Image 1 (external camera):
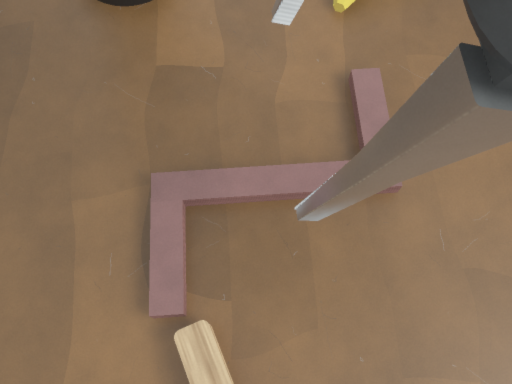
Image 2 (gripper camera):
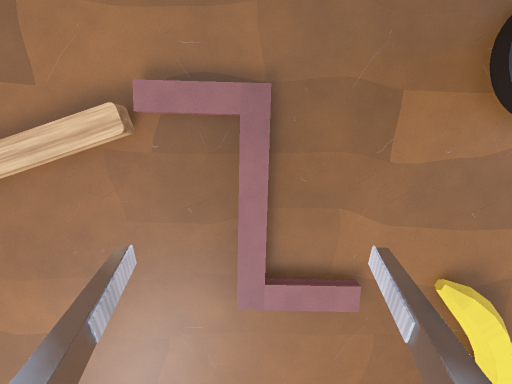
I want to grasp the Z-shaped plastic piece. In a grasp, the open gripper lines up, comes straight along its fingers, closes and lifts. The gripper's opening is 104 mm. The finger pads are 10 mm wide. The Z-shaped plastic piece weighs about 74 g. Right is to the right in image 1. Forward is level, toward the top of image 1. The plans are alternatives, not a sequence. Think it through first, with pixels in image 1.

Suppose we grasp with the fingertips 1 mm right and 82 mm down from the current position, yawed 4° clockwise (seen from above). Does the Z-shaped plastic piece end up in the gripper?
Open fingertips: (282, 106) and (288, 252)
Their height above the table: 20 mm
Way in: clear.
Between the pads: nothing. They close 6 mm short of it.
Answer: No.

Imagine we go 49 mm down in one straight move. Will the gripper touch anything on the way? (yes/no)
Path of the gripper's tip: (291, 108) to (286, 152)
Height above the table: 102 mm to 53 mm
Nothing is in the way.
Answer: no
